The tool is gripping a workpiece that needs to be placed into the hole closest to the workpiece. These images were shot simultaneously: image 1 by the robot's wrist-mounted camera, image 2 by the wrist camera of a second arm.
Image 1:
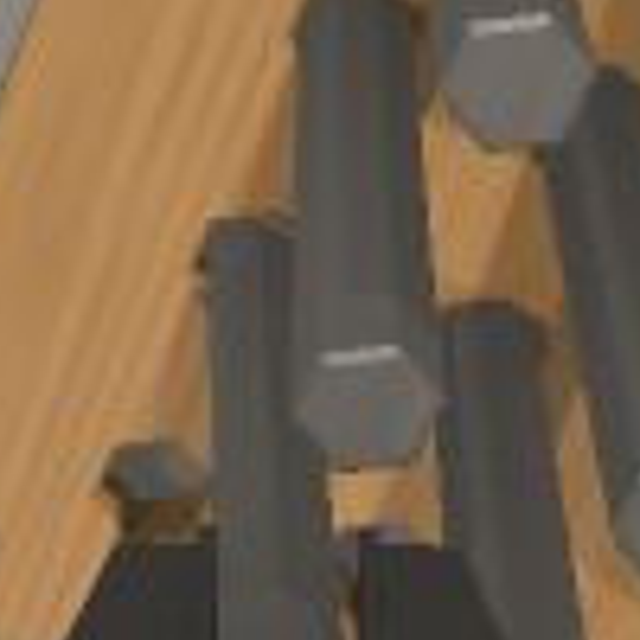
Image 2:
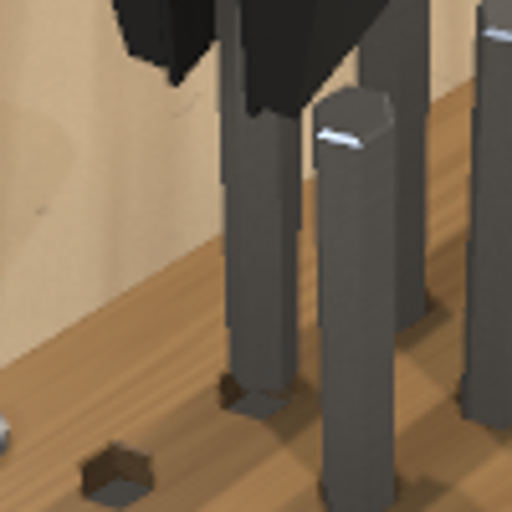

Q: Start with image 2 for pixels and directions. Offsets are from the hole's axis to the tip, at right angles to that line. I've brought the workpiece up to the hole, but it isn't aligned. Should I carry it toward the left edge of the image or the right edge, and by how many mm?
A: The left edge, 0.8 mm

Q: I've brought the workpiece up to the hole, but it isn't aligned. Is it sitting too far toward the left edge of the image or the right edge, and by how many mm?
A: The right edge, 0.8 mm

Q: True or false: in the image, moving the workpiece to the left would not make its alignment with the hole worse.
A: True

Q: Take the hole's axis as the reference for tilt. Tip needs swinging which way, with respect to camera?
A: Toward the camera.

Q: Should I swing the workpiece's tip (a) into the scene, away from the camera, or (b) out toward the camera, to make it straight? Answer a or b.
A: b

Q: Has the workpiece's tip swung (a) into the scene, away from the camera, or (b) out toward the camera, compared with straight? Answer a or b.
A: a

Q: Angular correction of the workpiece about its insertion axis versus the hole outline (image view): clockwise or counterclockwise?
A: clockwise
